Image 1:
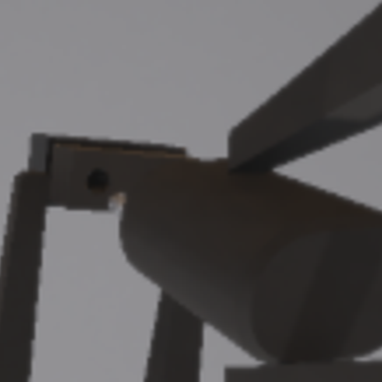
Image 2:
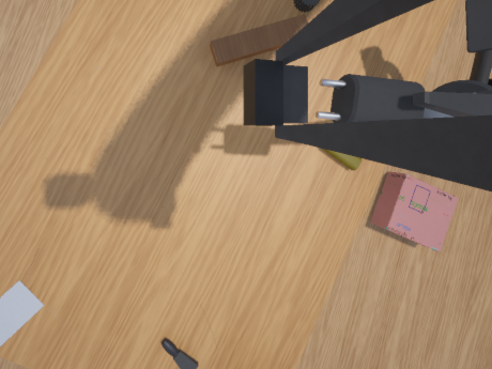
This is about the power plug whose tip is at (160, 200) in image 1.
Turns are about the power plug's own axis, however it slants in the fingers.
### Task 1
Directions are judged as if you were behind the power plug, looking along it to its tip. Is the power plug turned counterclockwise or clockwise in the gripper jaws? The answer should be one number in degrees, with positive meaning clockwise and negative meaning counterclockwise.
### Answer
-7.8
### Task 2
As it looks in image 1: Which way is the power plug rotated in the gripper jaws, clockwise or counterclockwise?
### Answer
Counterclockwise
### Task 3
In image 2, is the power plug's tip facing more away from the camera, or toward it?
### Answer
Toward
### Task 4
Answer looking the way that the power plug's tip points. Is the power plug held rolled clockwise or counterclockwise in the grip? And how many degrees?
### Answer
7.8° counterclockwise
